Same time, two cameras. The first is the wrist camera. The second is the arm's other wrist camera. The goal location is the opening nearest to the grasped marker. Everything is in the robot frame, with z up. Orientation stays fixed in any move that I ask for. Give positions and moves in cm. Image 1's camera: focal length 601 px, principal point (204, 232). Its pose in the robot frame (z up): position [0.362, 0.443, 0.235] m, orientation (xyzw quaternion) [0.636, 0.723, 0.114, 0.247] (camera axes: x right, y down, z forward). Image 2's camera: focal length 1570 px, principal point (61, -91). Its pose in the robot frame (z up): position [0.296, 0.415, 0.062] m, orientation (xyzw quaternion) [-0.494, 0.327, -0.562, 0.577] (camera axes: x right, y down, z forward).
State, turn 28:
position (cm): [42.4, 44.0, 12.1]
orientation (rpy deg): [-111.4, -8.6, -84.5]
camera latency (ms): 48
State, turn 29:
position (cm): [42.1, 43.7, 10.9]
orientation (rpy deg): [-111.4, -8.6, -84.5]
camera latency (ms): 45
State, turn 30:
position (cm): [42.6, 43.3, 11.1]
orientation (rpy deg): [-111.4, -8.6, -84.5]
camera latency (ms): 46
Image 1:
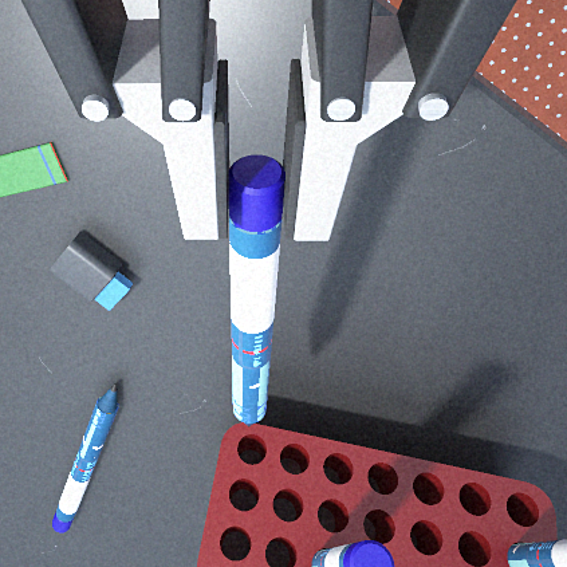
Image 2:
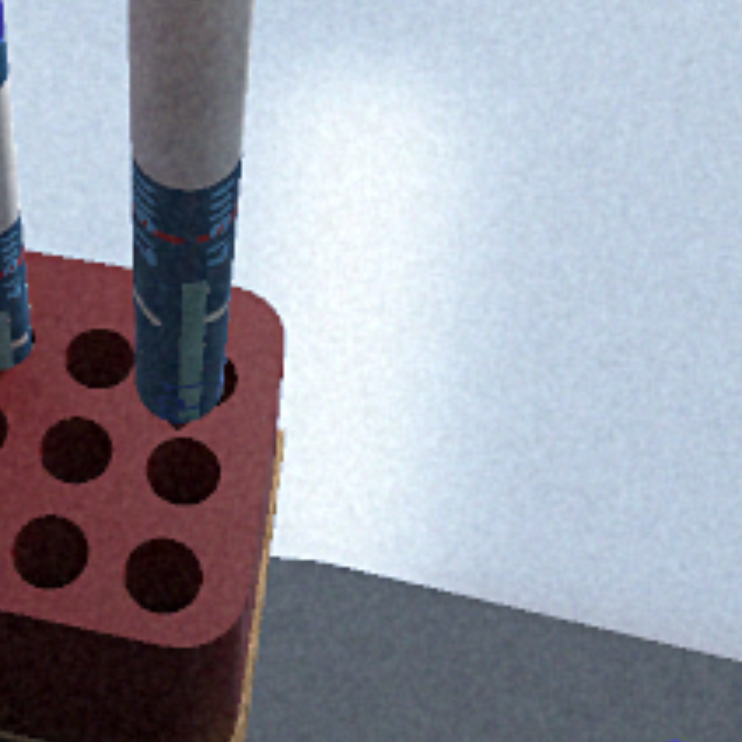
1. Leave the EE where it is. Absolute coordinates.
[42.6, 43.3, 11.1]

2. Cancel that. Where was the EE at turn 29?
[42.1, 43.7, 10.9]
